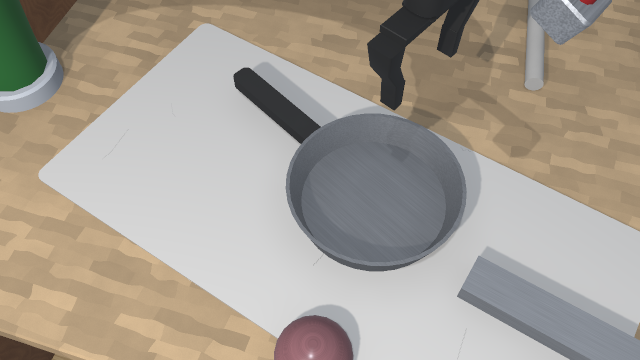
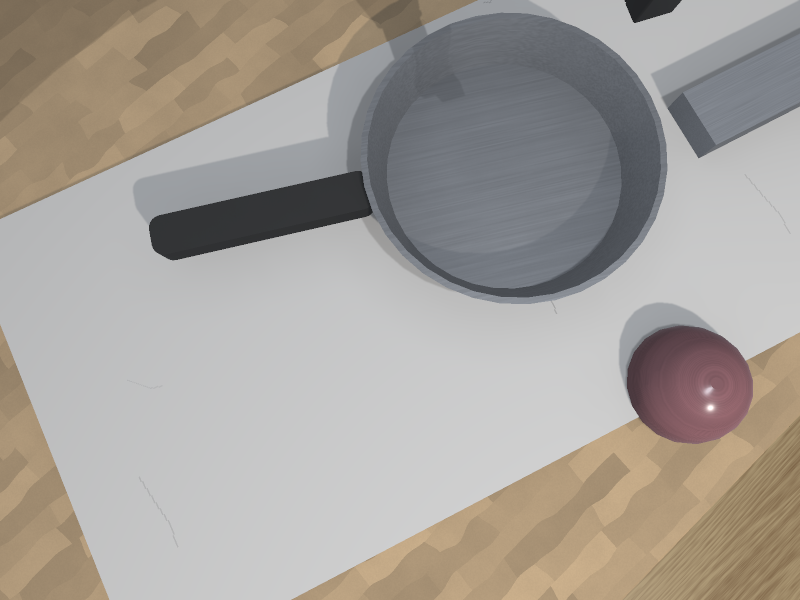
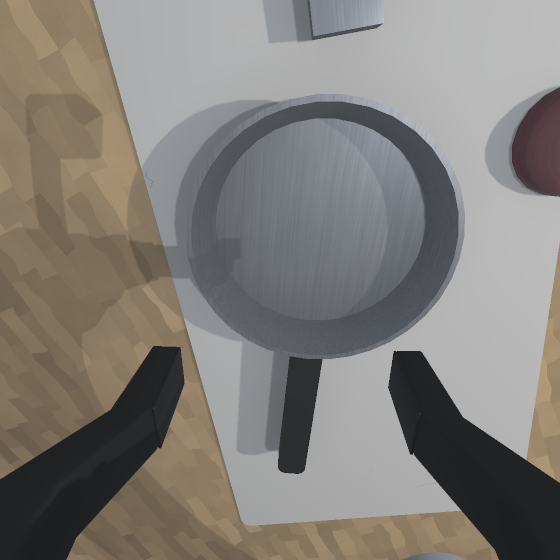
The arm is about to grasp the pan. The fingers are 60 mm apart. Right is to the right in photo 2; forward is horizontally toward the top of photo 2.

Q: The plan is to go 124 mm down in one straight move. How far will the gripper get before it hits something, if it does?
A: All the way
